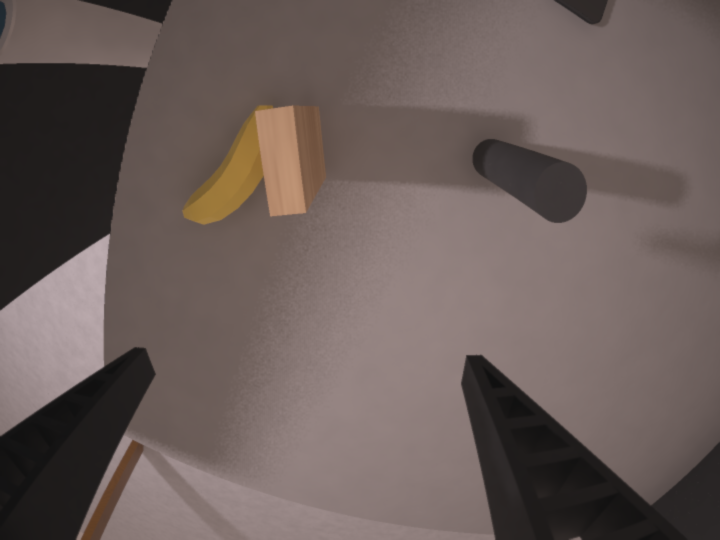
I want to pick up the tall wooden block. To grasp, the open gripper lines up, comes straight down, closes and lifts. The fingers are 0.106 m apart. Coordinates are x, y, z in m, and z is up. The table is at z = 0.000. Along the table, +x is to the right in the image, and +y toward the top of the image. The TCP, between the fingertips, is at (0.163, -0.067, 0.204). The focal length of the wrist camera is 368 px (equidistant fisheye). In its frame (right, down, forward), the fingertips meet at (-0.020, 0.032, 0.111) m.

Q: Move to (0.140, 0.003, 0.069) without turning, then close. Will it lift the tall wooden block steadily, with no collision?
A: Yes.

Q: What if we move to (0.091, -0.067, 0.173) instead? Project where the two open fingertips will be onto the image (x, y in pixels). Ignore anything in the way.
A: (68, 306) and (261, 314)

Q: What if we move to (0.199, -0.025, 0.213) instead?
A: (208, 260) and (614, 259)
